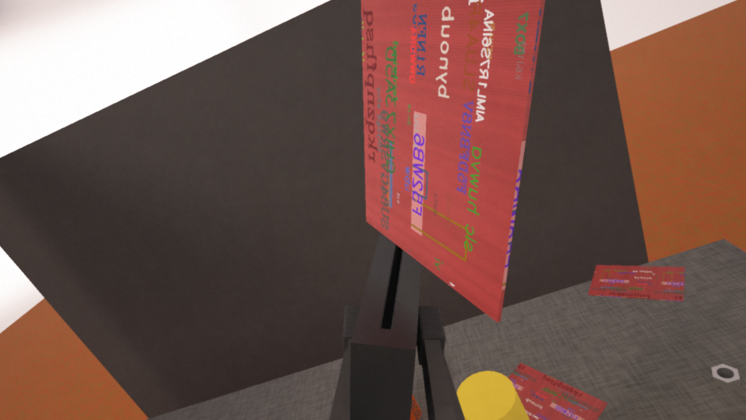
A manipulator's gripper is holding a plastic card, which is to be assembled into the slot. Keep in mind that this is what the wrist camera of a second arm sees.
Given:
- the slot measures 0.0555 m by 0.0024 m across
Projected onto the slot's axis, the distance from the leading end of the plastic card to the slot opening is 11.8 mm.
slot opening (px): (395, 267)
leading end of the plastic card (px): (419, 261)
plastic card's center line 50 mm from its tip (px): (427, 50)
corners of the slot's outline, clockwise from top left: (399, 227), (405, 227), (391, 328), (380, 327)
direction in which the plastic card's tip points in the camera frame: [0.01, 0.91, 0.41]
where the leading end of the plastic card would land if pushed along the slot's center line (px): (416, 300)
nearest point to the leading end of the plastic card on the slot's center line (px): (397, 232)
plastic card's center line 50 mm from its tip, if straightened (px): (436, 50)

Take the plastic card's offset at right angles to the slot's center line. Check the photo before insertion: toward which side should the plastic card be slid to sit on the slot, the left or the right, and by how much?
The left, 6.4 mm

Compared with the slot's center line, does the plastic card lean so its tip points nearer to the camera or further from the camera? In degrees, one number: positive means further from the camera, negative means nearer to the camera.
1.1

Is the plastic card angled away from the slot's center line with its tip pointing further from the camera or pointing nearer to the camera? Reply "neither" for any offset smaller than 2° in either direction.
neither

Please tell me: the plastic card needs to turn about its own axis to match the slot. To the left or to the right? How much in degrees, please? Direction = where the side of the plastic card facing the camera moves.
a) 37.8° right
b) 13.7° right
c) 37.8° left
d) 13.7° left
c

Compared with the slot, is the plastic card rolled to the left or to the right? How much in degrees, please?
right, 37.8°

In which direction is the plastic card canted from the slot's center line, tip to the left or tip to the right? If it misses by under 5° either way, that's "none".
none

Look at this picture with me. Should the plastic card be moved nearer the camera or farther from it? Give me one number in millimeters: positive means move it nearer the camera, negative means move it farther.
-15.7 mm

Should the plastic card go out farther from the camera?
Yes
